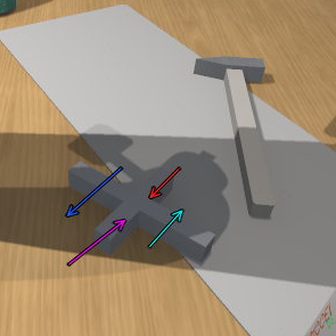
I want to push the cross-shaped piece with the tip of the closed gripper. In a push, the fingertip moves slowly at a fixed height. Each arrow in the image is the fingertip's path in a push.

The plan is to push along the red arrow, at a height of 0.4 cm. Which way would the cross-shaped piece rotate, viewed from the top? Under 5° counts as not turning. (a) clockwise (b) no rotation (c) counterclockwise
b
